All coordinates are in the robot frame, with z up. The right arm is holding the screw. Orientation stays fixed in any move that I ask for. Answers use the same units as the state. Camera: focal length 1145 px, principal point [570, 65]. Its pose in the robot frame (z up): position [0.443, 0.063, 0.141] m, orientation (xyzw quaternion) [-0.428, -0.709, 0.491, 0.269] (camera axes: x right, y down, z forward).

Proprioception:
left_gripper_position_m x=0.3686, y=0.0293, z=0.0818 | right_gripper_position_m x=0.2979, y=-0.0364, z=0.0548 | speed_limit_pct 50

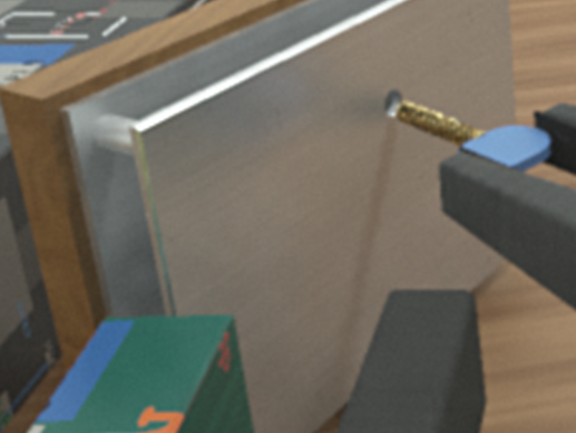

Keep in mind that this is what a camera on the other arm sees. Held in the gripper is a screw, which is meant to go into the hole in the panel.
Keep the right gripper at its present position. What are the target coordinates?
x=0.2979, y=-0.0364, z=0.0548
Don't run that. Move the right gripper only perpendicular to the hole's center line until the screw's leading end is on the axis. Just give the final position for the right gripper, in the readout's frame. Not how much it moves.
x=0.2984, y=-0.0364, z=0.0565
